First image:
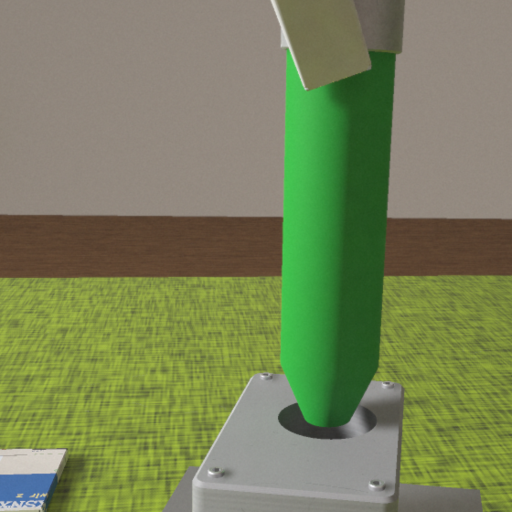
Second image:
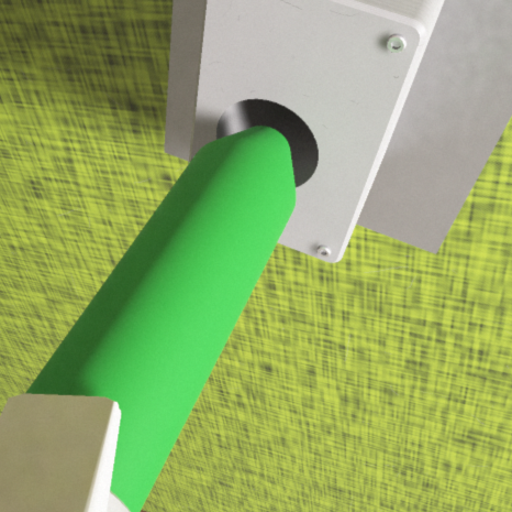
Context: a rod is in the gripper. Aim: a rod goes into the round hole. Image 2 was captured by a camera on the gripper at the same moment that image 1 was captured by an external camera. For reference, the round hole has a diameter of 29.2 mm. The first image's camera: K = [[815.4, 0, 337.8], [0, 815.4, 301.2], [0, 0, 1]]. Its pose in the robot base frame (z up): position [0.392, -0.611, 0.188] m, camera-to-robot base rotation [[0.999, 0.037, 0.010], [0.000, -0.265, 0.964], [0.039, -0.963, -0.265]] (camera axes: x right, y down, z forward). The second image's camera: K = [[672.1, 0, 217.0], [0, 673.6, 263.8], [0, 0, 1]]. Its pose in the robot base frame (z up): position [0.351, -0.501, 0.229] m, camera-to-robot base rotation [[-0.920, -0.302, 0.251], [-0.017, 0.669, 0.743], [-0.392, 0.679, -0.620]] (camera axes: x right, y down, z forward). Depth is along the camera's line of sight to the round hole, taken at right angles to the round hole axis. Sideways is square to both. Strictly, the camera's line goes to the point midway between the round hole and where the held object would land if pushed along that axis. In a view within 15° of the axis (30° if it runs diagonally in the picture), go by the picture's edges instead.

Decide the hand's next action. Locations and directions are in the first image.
It's lined up and straight, so slide it straight in.
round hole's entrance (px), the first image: (327, 418)
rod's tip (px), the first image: (327, 417)
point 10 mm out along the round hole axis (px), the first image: (328, 386)
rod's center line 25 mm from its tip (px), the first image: (330, 336)
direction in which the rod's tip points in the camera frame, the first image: [-0.04, 0.96, 0.27]
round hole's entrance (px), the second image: (266, 147)
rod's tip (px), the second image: (265, 147)
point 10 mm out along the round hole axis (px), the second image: (252, 169)
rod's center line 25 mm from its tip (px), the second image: (230, 206)
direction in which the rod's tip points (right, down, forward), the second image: [0.39, -0.68, 0.62]
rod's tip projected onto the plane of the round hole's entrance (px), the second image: (266, 147)
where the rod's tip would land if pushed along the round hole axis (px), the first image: (327, 418)

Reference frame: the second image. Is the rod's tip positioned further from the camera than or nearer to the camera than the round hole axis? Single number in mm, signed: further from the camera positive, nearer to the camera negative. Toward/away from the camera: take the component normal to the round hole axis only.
0.1
